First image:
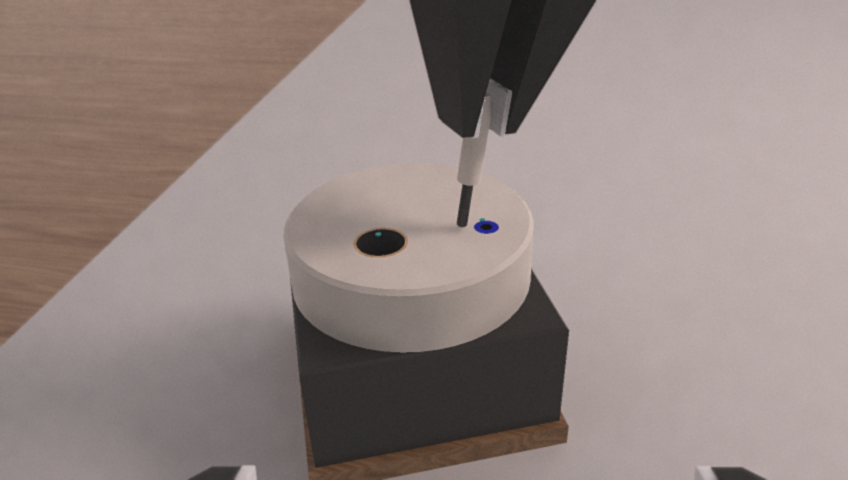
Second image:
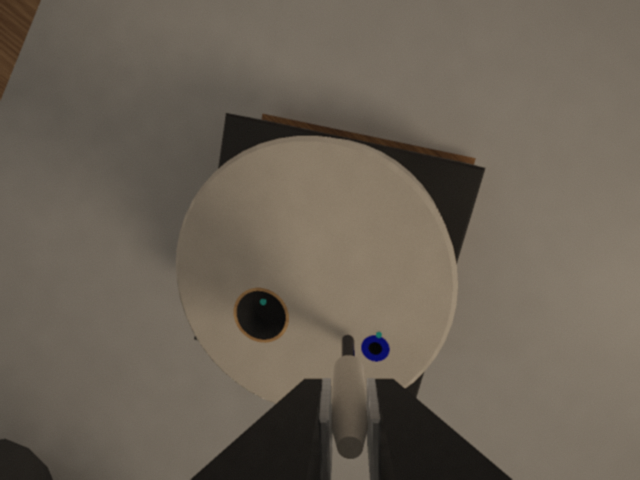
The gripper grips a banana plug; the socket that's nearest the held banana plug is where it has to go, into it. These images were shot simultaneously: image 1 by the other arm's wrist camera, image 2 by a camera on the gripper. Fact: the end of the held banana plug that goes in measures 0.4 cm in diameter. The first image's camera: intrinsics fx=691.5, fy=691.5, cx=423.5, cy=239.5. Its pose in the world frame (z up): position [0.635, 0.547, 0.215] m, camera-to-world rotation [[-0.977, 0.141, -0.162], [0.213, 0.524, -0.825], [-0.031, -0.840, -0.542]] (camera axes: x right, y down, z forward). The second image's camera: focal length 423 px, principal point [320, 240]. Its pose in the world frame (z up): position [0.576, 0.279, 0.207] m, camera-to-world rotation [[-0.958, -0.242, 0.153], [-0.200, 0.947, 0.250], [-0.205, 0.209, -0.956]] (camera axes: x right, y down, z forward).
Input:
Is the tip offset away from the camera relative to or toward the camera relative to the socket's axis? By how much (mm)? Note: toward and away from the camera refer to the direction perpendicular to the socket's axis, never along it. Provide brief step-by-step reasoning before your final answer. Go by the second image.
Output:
The second image: tip at [347, 339], socket at [375, 348]
The first image: tip at [461, 225], socket at [486, 227]
Let g be the gap along the axis, d the offset away from the second image's camera, and s the offset to the right in the second image
s ≈ -9.0 mm
In the second image it looks -0.9 mm out along the axis: 0.45 g + 0.89 d + 0.06 s = -0.9
In the first image it looks 0.4 mm out along the axis: 0.85 g - 0.5 d + 0.16 s = 0.4
Solving: g = 1.5 mm, d = -1.2 mm
Answer: toward, 1.2 mm
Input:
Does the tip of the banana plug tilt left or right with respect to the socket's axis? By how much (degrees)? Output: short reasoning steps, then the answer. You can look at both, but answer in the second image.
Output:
Tip at [347, 339]
30 mm back along its center line: [348, 393]
If it were straight, that would be at [330, 391]
The difference has a component of 18.0 px right
At about 4.04 px/mm, that's 18.0 / 4.04 = 4.5 mm
Its tail end leans asin(4.5 / 30) = 9° that way, so its tip points left
Answer: left, 9 deg
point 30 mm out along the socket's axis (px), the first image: [487, 152]
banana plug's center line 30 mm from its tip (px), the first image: [473, 148]
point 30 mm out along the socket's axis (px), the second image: [365, 402]
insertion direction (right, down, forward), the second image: [0.21, -0.21, 0.96]
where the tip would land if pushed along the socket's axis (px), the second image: [348, 337]
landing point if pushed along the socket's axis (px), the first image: [461, 229]
